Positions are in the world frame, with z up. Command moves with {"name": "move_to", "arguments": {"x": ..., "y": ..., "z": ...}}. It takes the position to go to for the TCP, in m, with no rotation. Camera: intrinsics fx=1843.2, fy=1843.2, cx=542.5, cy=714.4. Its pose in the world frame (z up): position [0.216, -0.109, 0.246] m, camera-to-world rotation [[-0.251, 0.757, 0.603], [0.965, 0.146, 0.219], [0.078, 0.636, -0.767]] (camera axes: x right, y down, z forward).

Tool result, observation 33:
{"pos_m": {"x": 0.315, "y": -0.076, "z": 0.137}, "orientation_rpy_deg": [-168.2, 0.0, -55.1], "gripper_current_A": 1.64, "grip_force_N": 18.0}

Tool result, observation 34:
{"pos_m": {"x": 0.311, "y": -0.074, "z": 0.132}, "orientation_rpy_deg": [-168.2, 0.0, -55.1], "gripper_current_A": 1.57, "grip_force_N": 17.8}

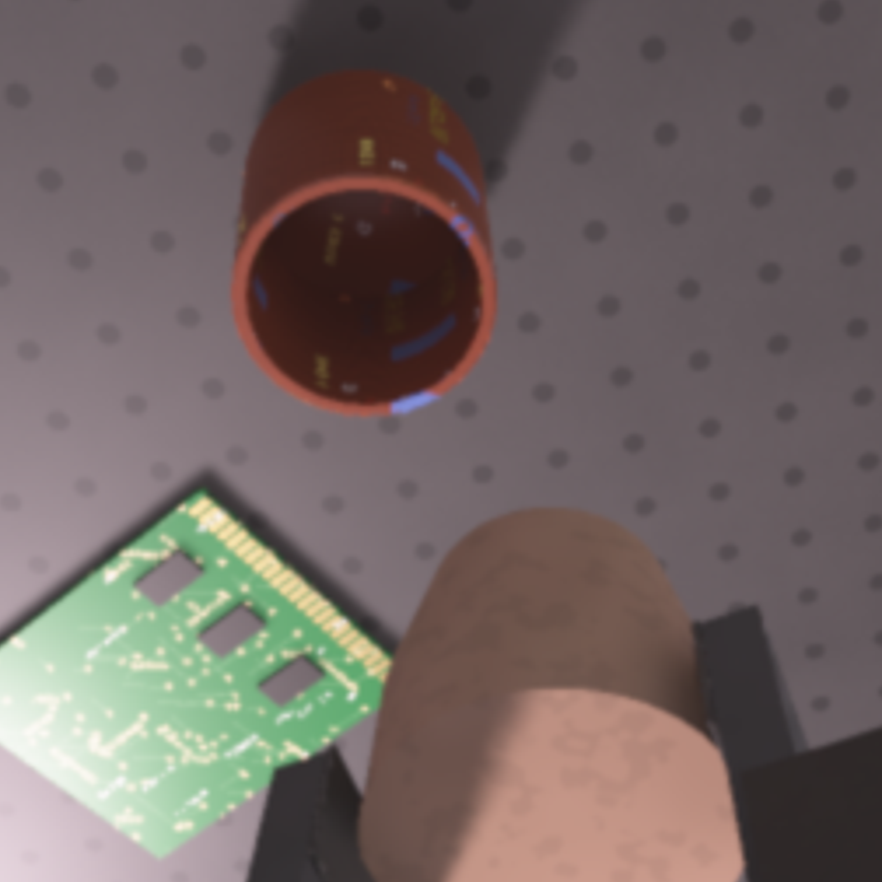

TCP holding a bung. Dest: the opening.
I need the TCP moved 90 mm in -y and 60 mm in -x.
{"name": "move_to", "arguments": {"x": 0.251, "y": -0.164, "z": 0.132}}

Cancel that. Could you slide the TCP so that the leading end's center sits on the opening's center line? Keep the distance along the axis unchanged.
{"name": "move_to", "arguments": {"x": 0.322, "y": -0.089, "z": 0.132}}

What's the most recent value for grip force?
17.8 N

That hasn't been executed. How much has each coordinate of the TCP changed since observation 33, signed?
{"x": -0.004, "y": 0.002, "z": -0.005}
